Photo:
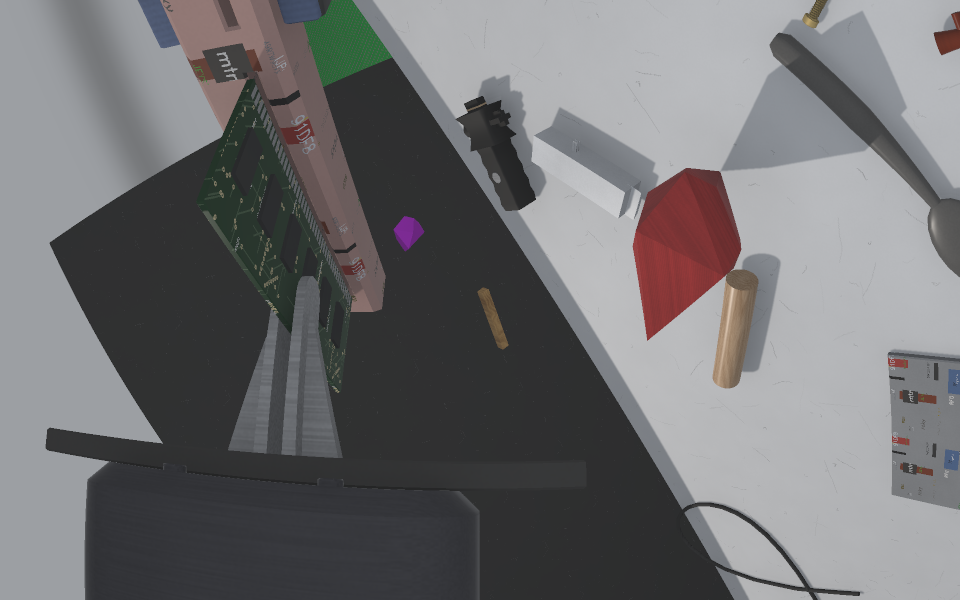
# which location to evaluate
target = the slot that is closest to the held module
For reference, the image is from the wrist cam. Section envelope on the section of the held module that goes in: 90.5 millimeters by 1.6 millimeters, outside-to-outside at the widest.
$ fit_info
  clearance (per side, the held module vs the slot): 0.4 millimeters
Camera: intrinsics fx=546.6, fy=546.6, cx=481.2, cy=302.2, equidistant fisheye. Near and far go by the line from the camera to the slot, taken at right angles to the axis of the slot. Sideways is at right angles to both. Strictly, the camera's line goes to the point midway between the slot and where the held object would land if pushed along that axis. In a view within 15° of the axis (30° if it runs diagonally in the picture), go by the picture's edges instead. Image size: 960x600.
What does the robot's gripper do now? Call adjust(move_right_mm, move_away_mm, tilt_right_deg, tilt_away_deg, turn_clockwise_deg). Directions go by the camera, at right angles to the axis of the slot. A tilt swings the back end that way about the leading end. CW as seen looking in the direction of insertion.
adjust(-0.1, -0.3, 0, 0, 0)
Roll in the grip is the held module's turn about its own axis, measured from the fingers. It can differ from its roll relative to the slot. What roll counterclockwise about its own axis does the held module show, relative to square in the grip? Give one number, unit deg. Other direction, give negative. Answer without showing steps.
2
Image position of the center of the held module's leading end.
(309, 213)
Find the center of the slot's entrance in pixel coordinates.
(309, 210)
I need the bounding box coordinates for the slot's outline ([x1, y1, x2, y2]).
[248, 78, 352, 294]
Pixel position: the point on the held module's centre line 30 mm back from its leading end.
(288, 314)
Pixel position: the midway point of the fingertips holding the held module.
(299, 279)
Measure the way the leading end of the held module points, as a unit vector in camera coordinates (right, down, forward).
[0.00, -0.87, 0.49]
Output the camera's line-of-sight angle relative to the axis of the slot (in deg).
53 degrees
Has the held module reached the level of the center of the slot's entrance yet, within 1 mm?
Yes
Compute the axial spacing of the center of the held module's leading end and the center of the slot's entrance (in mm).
0.7 mm
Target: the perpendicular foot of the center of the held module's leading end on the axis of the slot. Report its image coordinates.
(309, 212)
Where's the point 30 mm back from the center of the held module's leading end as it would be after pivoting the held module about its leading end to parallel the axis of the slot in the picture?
(288, 314)
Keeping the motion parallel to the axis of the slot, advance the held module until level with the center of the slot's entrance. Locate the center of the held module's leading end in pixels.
(310, 211)
